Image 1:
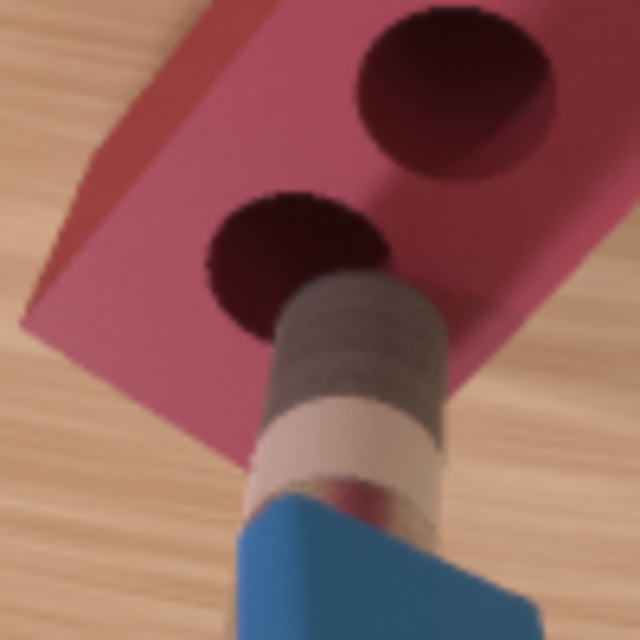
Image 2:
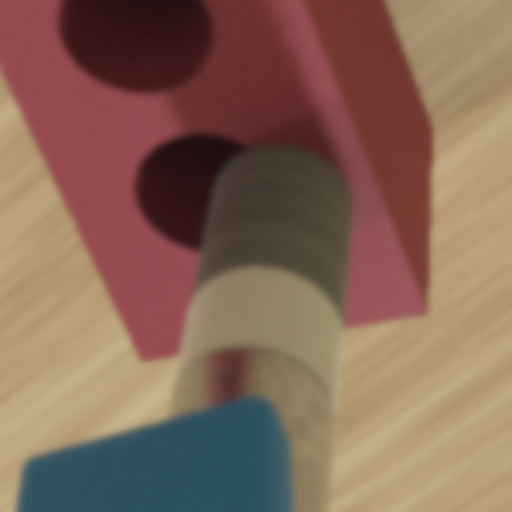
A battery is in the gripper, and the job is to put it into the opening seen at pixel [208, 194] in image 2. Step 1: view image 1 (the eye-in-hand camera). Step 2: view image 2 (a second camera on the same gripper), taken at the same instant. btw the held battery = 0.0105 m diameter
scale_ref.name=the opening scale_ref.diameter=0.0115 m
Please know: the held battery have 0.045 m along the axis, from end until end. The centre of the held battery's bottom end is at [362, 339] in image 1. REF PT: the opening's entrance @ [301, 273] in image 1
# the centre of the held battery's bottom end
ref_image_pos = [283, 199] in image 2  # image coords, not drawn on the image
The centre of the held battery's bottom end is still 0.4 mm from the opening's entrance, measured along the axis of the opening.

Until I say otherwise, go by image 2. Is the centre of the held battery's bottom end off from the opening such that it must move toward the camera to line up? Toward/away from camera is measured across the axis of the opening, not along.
no
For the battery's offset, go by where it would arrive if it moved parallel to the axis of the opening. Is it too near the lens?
Yes
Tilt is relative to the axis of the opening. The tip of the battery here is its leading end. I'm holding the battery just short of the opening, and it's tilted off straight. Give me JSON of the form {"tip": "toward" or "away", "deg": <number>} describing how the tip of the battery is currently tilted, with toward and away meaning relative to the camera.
{"tip": "away", "deg": 2.7}
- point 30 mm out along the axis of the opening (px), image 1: [223, 604]
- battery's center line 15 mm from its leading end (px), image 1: [346, 489]
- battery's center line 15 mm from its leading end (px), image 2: [262, 345]
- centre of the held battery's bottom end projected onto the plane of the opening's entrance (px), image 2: [284, 196]
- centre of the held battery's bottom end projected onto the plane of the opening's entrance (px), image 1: [362, 336]
